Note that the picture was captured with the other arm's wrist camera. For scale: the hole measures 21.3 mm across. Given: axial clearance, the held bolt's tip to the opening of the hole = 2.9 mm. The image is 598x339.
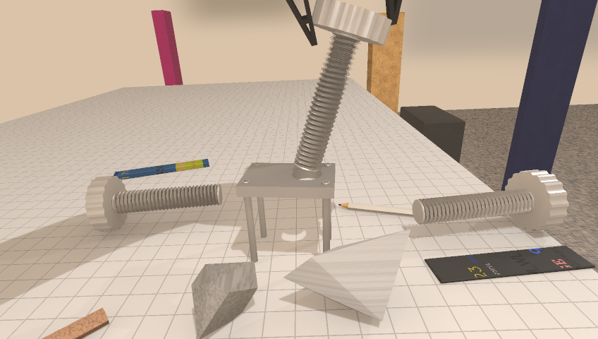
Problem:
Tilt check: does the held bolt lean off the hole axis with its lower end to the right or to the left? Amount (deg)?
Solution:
18° left
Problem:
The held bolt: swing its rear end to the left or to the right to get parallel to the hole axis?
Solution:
left
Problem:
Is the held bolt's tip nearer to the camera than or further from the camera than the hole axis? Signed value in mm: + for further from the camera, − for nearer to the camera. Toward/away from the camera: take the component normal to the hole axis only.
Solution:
7
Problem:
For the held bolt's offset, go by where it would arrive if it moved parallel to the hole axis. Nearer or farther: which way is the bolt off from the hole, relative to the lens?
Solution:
Farther
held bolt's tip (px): (306, 166)
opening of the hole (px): (306, 174)
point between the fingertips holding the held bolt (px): (352, 33)
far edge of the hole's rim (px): (306, 168)
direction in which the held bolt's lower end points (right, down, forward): [-0.27, 0.90, 0.35]
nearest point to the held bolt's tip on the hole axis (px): (306, 170)
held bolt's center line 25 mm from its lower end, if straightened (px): (305, 132)
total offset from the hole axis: 7 mm
